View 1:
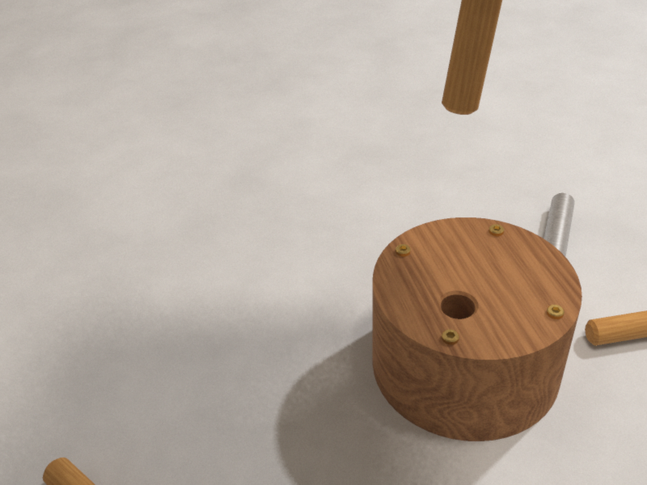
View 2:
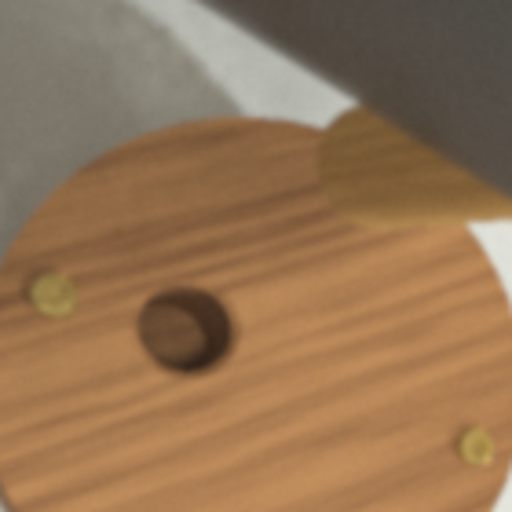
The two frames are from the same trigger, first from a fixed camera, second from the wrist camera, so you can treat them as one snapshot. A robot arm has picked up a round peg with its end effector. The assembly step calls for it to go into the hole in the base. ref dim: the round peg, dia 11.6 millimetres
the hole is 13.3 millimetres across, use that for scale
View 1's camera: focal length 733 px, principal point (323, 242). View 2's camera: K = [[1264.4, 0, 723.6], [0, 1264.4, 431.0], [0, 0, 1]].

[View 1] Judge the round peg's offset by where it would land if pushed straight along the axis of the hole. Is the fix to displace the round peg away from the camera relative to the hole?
No

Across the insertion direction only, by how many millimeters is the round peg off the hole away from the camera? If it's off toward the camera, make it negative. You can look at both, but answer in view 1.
+2.6 mm

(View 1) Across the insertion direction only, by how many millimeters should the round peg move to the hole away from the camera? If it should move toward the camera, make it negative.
-2.6 mm

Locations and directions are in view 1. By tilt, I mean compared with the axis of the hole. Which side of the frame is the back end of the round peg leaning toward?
Right

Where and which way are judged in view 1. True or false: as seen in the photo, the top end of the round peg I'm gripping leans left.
False

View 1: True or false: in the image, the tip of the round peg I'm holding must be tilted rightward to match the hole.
True

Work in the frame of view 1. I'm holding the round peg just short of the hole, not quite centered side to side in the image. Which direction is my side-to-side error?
Leftward.

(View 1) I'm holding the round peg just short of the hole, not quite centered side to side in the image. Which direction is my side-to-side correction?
Rightward.

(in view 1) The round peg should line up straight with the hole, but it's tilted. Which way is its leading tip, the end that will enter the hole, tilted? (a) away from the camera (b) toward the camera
b

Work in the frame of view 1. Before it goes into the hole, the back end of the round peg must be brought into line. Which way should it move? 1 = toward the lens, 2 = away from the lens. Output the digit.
1

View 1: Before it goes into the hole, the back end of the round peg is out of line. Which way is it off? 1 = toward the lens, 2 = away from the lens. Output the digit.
2
